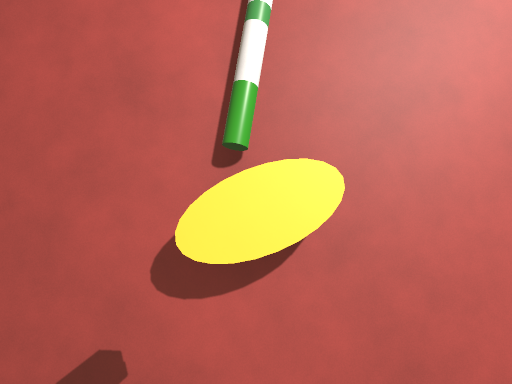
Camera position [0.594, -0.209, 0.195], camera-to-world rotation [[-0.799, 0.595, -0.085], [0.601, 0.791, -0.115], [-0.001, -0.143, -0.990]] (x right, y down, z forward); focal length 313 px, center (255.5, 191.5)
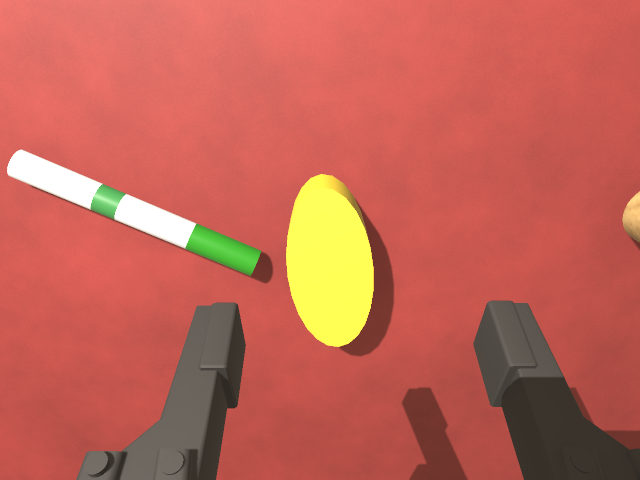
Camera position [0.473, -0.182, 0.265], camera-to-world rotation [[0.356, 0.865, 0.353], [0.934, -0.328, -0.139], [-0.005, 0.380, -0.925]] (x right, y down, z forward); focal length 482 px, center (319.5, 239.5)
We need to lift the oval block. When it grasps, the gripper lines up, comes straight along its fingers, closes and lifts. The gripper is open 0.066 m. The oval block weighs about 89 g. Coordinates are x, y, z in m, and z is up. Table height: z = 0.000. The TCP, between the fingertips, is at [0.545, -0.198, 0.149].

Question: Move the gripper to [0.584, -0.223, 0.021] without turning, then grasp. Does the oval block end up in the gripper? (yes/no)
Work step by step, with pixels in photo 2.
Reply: Open fingertips: [264, 270] and [382, 269]
Their height above the table: 0.021 m
Way in: clear.
The fingers overlap it by 0.011 m from their tips.
Width at the pads: 0.046 m
Once gripped, the pads press on it head-on.
Weight: about 89 g
Center of mass: [330, 262]
The pads can hold that.
Answer: yes

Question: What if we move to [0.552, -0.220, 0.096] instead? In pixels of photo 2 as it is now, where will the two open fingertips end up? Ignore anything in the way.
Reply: [220, 281] and [388, 280]

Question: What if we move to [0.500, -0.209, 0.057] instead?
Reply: [209, 131] and [364, 129]

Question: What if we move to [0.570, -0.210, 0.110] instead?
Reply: [257, 331] and [432, 330]

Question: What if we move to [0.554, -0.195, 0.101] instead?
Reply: [278, 272] and [453, 271]

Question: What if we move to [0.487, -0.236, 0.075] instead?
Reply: [121, 131] and [290, 129]

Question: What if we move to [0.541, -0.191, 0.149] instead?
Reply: [258, 306] and [499, 304]

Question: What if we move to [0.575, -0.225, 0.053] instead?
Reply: [248, 284] and [381, 283]

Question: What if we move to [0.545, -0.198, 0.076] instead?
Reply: [269, 229] and [426, 228]
